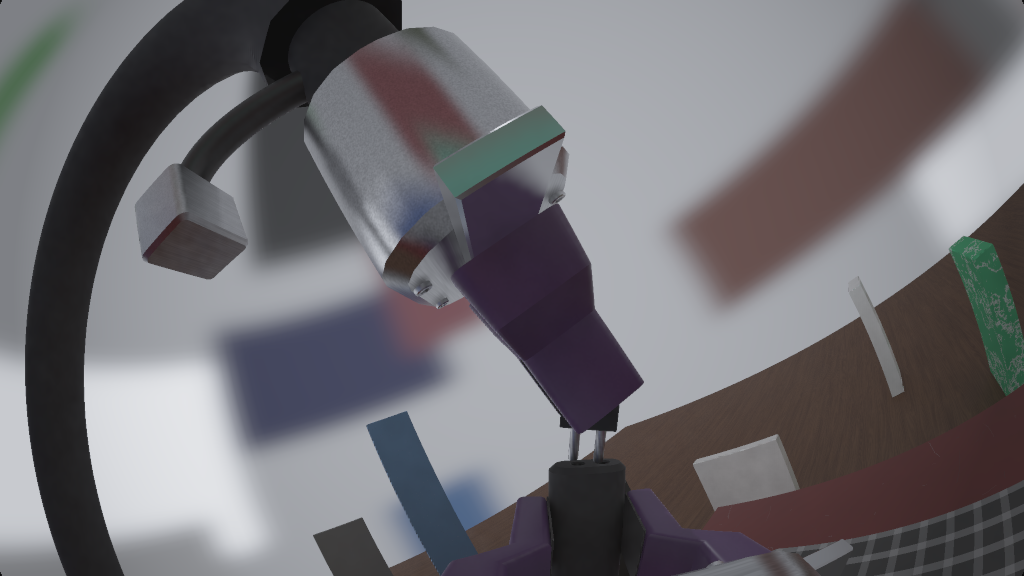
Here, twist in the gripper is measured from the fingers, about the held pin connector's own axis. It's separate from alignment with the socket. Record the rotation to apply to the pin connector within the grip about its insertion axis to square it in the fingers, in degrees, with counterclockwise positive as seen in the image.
+18°

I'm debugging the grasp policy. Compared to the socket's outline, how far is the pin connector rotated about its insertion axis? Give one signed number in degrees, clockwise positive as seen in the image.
14°

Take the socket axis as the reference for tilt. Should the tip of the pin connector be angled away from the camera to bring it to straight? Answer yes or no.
no

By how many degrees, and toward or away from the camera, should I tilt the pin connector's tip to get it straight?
15 degrees, toward the camera.

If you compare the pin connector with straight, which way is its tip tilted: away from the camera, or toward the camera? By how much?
Away from the camera, 15 degrees

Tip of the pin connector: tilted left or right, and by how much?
Left by 5°

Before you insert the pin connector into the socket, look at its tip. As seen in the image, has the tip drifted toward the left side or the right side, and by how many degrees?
The left side, 5 degrees

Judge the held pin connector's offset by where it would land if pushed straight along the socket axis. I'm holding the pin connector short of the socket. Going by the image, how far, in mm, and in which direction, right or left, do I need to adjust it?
1.6 mm, right
